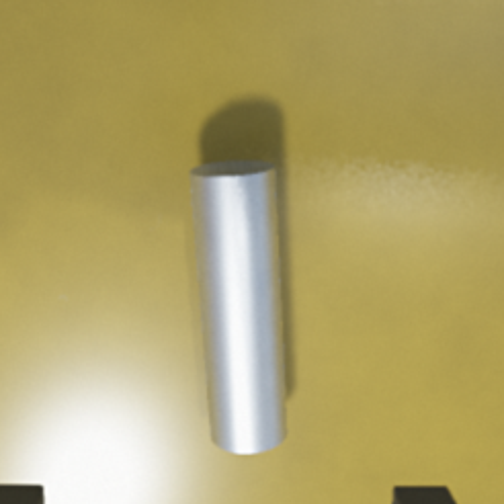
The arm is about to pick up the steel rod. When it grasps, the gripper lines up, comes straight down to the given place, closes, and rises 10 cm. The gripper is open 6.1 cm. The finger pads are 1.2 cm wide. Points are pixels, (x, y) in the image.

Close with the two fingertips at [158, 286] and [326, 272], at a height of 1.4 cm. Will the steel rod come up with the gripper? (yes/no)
yes
